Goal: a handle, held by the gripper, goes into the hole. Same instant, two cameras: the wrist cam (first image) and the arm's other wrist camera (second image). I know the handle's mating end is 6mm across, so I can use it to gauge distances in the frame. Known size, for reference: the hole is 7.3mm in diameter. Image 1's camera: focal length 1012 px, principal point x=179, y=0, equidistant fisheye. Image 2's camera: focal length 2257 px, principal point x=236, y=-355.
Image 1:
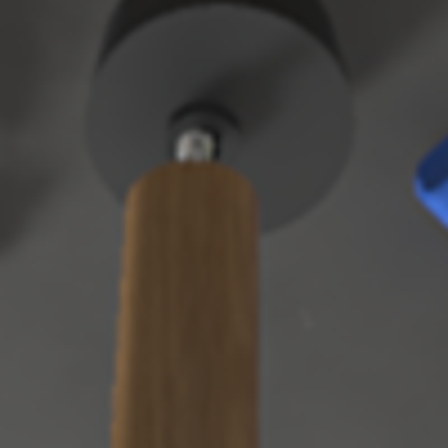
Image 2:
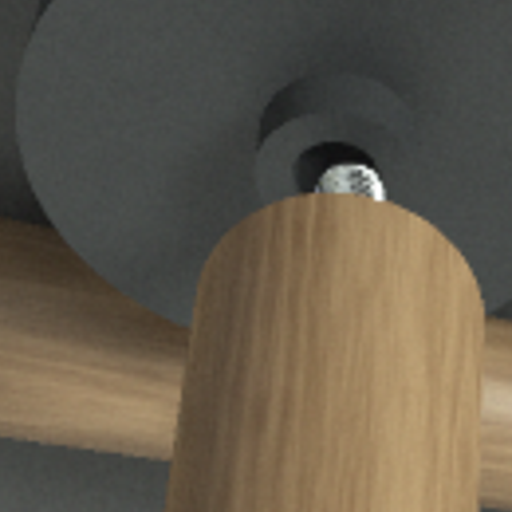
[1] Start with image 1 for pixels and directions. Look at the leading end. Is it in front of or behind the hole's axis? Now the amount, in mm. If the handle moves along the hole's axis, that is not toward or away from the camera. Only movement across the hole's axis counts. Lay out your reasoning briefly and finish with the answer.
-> Image 1: leading end at x=195, y=143, hole at x=202, y=147
Image 2: leading end at x=350, y=191, hole at x=335, y=176
Let g be the gap along the axis, d the offset away from image 1's camera, and s the offset to the right in image 1
s ≈ -1.3 mm
In image 1 it looks -0.6 mm out along the axis: 0.5 g + 0.86 d + 0.01 s = -0.6
In image 2 it looks 1.1 mm out along the axis: 0.66 g - 0.75 d + 0.03 s = 1.1
Solving: g = 0.6 mm, d = -1.0 mm
Final answer: 1.0 mm in front

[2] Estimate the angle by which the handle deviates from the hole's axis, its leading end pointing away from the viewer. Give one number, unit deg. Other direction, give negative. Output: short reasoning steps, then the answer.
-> Leading end at x=195, y=143
50 mm back along its center line: x=189, y=354
If it were straight, that would be at x=189, y=316
The difference has a component of 40.4 px away from the viewer
At about 5.1 px/mm, that's 40.4 / 5.1 = 7.9 mm
Its tail end leans asin(7.9 / 50) = 9° that way, so its leading end points toward the viewer
Final answer: -9

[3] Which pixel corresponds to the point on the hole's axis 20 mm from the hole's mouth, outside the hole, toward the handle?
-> x=201, y=206

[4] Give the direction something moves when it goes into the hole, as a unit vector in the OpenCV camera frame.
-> [0.03, -0.37, 0.93]

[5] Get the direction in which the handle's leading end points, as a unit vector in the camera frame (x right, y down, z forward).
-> [0.03, -0.51, 0.86]

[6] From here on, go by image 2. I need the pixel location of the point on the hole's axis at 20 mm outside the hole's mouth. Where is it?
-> x=320, y=348

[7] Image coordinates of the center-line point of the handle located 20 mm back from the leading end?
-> x=337, y=332

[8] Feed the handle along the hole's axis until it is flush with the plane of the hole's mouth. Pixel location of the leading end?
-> x=350, y=187

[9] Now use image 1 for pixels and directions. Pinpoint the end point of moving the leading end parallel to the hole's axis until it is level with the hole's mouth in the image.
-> x=195, y=142

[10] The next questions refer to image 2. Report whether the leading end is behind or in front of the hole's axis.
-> behind

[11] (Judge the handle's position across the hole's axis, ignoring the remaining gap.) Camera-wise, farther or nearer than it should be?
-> Farther
